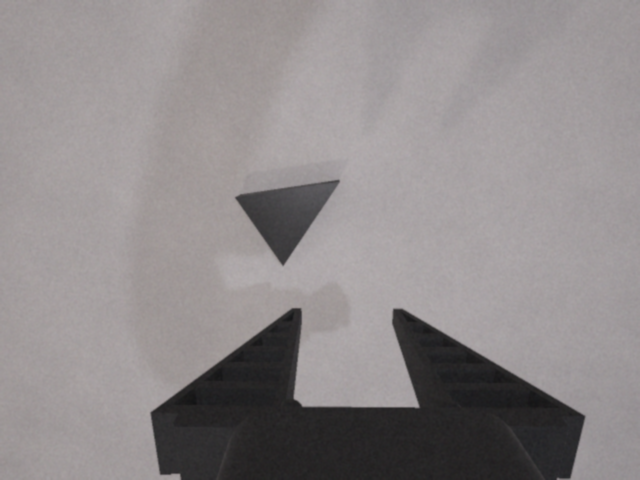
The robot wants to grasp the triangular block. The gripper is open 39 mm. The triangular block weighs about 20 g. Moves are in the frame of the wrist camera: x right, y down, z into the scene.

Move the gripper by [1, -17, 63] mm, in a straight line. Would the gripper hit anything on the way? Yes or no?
No

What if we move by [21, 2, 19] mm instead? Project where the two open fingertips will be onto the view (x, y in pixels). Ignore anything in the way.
[346, 310] and [427, 310]

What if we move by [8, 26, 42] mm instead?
[319, 345] and [389, 345]
